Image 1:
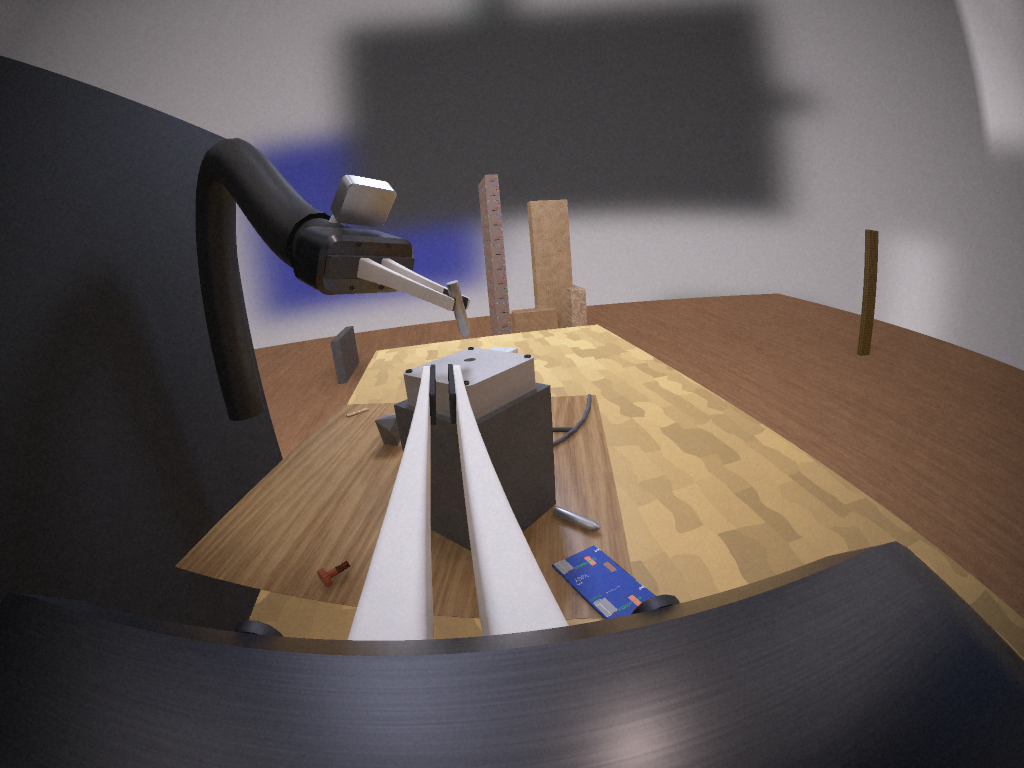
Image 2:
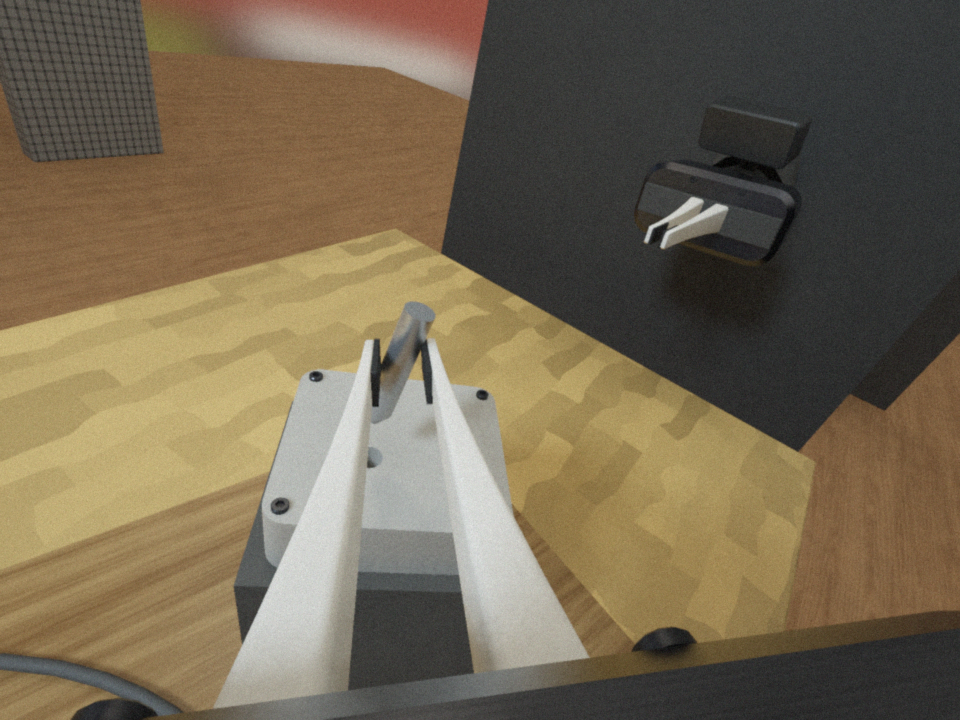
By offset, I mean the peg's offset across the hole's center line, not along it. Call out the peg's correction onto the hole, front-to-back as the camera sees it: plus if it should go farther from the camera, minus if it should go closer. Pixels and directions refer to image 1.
-1 mm
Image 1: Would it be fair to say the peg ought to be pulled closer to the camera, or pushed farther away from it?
pulled
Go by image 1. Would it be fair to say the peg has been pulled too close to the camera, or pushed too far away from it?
pushed
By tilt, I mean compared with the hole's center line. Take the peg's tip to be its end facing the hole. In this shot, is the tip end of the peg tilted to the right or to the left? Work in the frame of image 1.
It's tilted to the right.
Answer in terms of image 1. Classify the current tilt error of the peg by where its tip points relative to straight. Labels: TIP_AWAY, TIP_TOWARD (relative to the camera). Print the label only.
TIP_AWAY
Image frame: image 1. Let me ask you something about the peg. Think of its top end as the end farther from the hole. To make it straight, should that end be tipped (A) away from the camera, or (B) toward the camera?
A
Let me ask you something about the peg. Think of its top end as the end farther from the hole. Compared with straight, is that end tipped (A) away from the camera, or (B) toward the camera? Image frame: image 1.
B
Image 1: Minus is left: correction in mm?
1 mm
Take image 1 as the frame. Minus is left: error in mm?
-1 mm
